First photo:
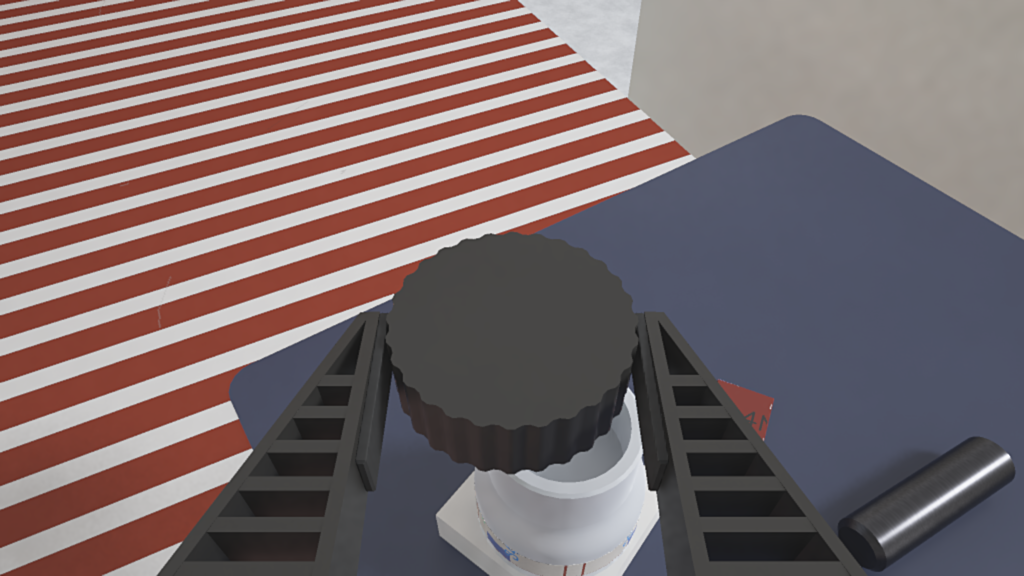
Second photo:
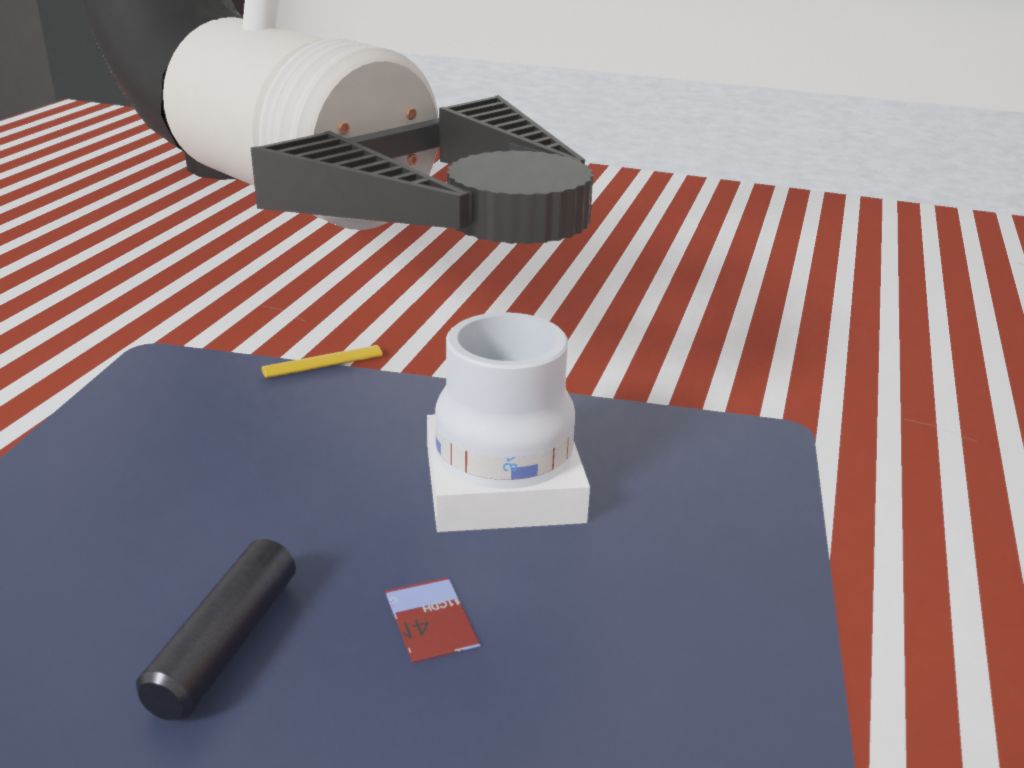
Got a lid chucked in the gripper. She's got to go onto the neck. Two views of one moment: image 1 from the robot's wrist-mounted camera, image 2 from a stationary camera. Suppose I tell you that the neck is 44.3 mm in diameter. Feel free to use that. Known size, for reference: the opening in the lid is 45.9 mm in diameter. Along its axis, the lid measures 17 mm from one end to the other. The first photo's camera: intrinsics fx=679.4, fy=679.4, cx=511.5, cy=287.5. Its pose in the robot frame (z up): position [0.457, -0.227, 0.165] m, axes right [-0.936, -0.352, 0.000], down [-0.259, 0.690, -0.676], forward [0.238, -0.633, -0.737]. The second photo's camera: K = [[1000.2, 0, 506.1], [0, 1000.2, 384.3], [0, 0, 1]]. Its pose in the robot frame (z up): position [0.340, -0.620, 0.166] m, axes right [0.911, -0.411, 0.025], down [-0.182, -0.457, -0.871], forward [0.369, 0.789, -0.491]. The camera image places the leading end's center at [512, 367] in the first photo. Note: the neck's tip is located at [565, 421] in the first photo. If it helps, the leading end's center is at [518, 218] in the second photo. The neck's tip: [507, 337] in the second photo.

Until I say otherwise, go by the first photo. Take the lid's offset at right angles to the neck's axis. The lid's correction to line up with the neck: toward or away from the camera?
Away
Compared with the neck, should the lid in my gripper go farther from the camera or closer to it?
It should go farther from the camera.
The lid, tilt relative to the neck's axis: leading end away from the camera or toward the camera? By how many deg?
away, 1°
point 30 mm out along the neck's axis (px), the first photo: [572, 355]
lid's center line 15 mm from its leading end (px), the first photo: [512, 325]
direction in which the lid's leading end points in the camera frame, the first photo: [0.00, 0.67, 0.74]
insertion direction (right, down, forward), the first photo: [0.00, 0.68, 0.74]
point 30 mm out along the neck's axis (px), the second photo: [509, 260]
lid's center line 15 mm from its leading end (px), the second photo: [519, 177]
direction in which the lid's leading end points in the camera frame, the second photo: [-0.02, 0.87, 0.49]
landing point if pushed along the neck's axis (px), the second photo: [515, 316]
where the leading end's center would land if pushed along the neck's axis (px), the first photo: [512, 454]
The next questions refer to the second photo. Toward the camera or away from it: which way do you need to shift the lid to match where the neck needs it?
Toward
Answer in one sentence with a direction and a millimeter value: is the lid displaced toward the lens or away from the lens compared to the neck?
It is displaced 17.7 mm away from the lens.
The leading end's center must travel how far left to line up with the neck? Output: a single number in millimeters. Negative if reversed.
2.9
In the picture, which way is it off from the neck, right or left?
right
